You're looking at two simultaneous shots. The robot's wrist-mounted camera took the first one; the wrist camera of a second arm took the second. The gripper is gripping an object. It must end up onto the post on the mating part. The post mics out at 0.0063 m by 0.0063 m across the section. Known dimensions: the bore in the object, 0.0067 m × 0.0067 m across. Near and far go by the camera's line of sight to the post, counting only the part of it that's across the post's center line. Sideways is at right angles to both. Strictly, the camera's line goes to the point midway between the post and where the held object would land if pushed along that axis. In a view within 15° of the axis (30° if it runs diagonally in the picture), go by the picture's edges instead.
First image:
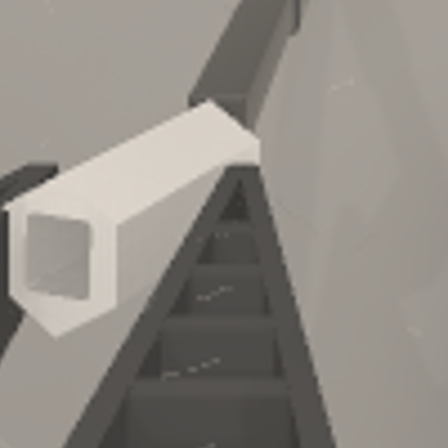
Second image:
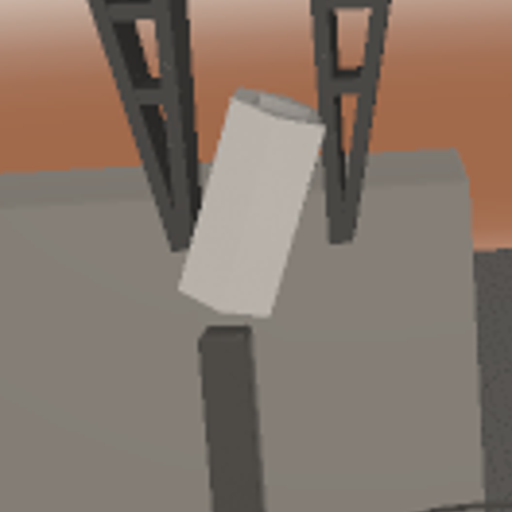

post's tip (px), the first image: [216, 125]
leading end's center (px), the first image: [209, 166]
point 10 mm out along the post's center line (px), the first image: [199, 162]
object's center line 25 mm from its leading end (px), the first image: [64, 252]
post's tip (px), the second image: [225, 330]
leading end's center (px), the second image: [227, 297]
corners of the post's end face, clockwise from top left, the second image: [207, 326], [248, 324], [243, 334], [201, 336]
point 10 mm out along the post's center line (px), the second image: [218, 253]
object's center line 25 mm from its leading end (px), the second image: [279, 114]
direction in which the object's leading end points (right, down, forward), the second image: [-0.30, 0.90, 0.31]
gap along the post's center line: 4 mm
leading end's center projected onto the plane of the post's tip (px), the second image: [229, 324]
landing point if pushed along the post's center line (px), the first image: [215, 152]
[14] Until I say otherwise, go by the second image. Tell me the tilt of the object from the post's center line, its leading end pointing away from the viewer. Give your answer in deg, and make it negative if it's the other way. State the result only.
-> 7.6
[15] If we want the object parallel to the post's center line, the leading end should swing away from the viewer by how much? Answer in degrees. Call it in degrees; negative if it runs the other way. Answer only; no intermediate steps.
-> -7.6
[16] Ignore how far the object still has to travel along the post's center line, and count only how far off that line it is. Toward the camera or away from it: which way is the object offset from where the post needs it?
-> Away
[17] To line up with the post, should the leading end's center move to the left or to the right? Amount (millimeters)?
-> left, 1 mm
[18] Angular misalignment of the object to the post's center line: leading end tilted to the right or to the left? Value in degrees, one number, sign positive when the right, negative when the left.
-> -19.4
